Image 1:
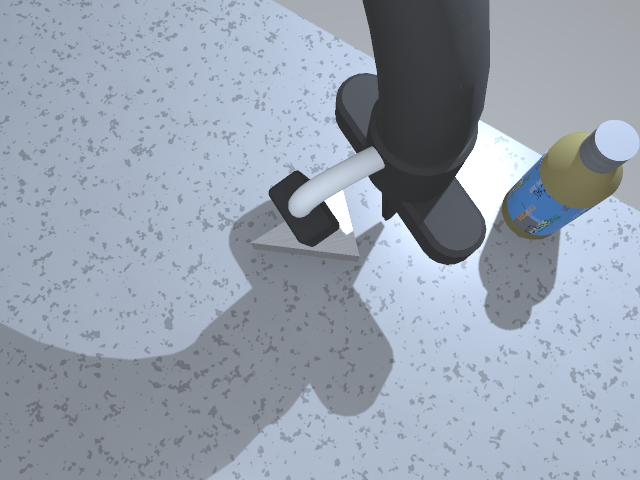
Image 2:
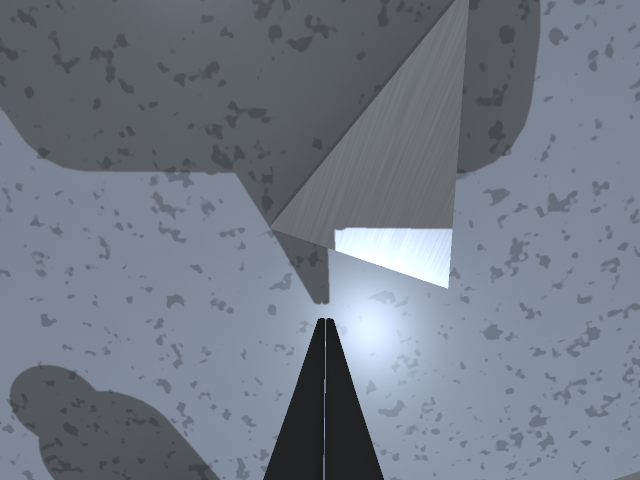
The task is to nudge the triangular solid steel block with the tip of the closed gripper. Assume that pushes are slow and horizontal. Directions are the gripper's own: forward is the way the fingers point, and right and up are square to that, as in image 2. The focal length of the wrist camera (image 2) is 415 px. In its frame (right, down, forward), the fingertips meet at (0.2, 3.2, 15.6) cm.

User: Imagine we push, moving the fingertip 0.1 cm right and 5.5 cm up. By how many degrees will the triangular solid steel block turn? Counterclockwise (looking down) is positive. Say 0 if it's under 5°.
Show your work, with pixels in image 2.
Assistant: The push goes from (325, 324) to (330, 176).
In image 2, it goes mostly up.
The center of mass is at (387, 172).
The push's line passes left of the center of mass.
Pushing up, left of the center of mass, turns it clockwise.
Answer: -24
